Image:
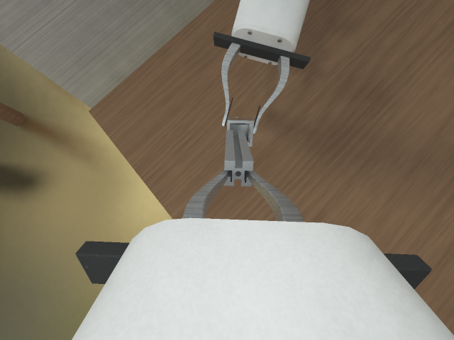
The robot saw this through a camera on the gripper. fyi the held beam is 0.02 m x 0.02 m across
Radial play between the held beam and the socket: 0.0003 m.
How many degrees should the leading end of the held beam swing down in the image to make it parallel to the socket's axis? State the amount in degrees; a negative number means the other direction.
0
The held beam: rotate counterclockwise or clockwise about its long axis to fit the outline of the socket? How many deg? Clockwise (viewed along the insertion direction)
0 degrees
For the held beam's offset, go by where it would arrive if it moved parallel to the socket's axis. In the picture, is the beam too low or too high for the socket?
It's too low in the picture.
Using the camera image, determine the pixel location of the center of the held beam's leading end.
(234, 138)
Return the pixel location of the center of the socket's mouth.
(239, 133)
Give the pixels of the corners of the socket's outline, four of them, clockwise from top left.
(231, 124), (249, 125), (248, 142), (230, 142)
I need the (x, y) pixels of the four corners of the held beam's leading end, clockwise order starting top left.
(226, 130), (243, 130), (242, 147), (226, 146)
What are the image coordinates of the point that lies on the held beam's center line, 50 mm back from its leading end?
(236, 153)
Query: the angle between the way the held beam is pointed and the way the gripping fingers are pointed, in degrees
2 degrees
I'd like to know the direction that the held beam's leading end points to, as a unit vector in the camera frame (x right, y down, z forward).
[0.04, -0.43, 0.90]
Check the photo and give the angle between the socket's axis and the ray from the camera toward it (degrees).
14 degrees
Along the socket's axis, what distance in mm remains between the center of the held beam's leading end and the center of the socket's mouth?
Hard to tell when looking along the axis: probably 0 to 10 mm. A side view would settle it.
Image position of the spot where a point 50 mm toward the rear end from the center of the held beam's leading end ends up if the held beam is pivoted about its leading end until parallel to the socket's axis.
(236, 153)
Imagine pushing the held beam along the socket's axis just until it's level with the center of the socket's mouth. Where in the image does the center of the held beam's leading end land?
(234, 138)
